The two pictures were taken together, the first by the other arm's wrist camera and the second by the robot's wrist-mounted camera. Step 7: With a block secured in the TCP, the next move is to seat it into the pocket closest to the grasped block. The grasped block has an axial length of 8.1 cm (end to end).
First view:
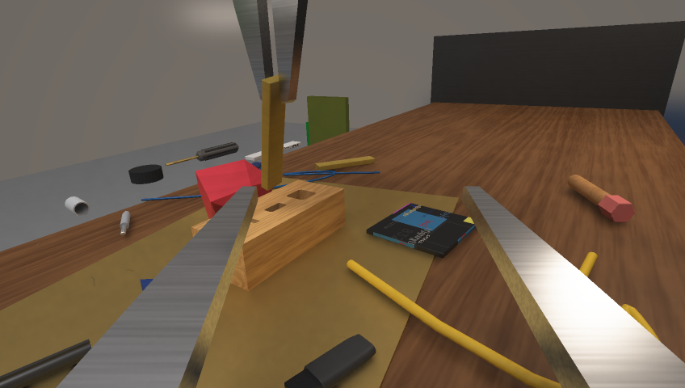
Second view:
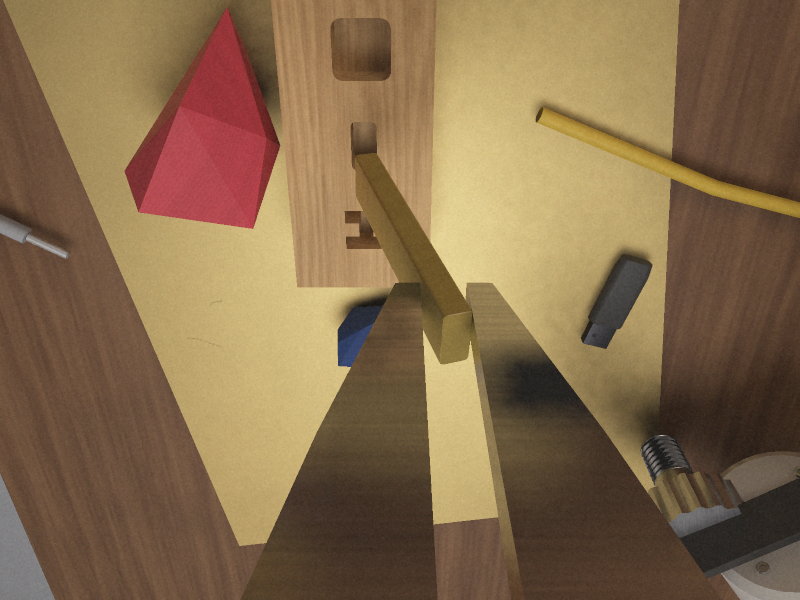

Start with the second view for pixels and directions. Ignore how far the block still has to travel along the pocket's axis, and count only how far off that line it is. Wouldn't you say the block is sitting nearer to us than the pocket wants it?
No

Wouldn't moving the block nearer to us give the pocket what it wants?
Yes

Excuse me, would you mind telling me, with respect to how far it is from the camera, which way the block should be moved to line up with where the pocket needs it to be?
Nearer the camera

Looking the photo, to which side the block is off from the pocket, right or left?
Right

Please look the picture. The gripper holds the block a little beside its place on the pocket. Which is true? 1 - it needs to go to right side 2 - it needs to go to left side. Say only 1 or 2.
2

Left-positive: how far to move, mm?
2 mm

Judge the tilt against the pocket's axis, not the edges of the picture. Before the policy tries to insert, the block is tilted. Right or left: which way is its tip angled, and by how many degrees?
Left, 18 degrees

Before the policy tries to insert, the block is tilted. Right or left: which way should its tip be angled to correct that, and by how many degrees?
Right, 18 degrees

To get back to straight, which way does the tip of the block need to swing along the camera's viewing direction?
Away from the camera

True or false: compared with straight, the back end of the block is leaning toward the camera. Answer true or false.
false
